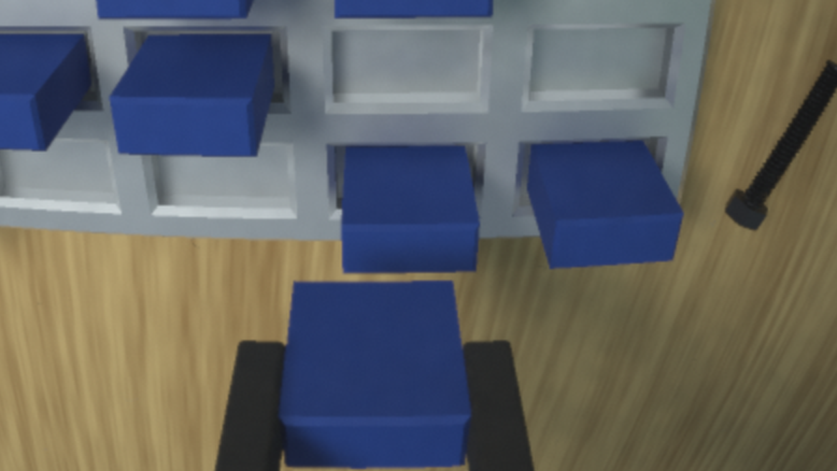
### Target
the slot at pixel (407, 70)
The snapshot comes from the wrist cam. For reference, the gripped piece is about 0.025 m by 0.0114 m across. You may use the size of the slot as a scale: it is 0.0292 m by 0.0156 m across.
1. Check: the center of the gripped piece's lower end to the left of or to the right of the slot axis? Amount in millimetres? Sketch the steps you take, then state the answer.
Leading end at (373, 304), slot at (407, 70)
Gap along the axis ≈ 42.1 mm
Pushed straight in, it lands at (373, 168)
Its miss has a component of 37.5 px to the left
Scale that way ≈ 5.04 px/mm
Offset = 37.5 / 5.04 = 7.4 mm
=> 7.4 mm left

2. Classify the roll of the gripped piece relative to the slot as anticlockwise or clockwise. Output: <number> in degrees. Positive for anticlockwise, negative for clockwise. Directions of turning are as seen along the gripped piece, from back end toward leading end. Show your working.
Across its leading end, its midline runs from (301, 303) to (445, 302)
Matched to the slot, that would run from (301, 304) to (445, 302)
So it's rolled about 0°
=> 0

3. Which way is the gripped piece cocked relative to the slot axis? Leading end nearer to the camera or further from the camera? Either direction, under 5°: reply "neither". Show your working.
Leading end at (373, 304)
20 mm back along its center line: (374, 395)
If it were straight, that would be at (373, 394)
The difference has a component of 1.5 px further from the camera
At about 4.59 px/mm, that's 1.5 / 4.59 = 0.3 mm
Its back end leans asin(0.3 / 20) = 1° that way, so its leading end points nearer to the camera
=> neither

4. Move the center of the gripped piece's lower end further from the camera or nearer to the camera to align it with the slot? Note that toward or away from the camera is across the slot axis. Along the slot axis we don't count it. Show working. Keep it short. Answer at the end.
Leading end at (373, 304), slot at (407, 70)
Gap along the axis ≈ 42.1 mm
Pushed straight in, it lands at (373, 168)
Its miss has a component of 96.1 px further from the camera
Scale that way ≈ 4.42 px/mm
Offset = 96.1 / 4.42 = 21.7 mm
=> nearer

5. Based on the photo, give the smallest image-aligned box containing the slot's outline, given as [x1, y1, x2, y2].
[330, 32, 484, 106]

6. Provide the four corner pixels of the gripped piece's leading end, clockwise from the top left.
(299, 281), (446, 280), (443, 324), (302, 324)

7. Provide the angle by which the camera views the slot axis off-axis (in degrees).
25
